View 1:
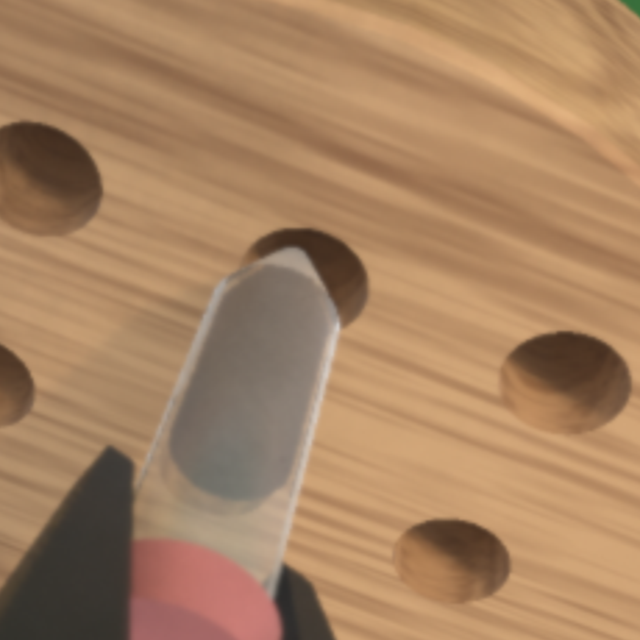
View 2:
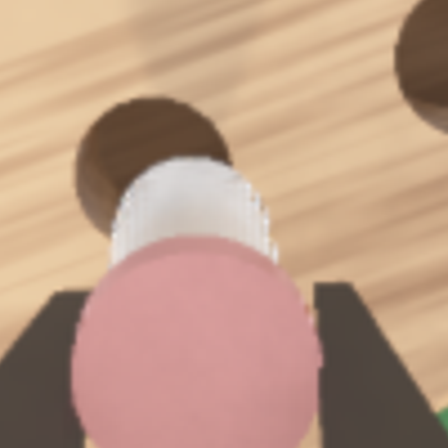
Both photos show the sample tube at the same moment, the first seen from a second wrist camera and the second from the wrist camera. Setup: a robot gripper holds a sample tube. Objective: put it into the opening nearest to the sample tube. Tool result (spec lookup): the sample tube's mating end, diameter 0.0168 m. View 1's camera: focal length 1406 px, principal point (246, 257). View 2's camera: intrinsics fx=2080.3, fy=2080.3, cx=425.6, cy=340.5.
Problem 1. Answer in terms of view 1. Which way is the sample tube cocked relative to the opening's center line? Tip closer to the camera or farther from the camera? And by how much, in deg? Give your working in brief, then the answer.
Tip at (293, 260)
50 mm back along its center line: (214, 501)
If it were straight, that would be at (224, 518)
The difference has a component of 13.1 px closer to the camera
At about 6.79 px/mm, that's 13.1 / 6.79 = 1.9 mm
Its back end leans asin(1.9 / 50) = 2° that way, so its tip points farther from the camera
So: farther, 2°
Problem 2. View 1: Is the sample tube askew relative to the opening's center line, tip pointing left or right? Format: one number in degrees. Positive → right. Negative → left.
2
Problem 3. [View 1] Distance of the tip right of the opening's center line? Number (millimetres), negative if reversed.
-2.2
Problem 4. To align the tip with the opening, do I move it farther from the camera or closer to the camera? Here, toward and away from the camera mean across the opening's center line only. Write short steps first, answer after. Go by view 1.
Tip at (293, 260), opening at (303, 283)
Gap along the axis ≈ 2.8 mm
Pushed straight in, it lands at (295, 249)
Its miss has a component of 31.2 px closer to the camera
Scale that way ≈ 5.96 px/mm
Offset = 31.2 / 5.96 = 5.2 mm
So: farther
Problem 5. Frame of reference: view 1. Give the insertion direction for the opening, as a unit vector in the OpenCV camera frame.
[0.17, -0.55, 0.82]
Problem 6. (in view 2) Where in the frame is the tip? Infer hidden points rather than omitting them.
(191, 209)
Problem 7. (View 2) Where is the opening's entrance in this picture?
(153, 175)
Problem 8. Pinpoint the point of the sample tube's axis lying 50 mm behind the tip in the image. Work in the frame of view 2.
(195, 306)
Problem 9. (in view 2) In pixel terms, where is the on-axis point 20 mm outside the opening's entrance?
(143, 202)
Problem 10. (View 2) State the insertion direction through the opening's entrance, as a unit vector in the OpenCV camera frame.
[-0.07, -0.22, 0.97]
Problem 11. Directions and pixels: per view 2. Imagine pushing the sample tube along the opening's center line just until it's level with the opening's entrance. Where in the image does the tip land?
(192, 206)
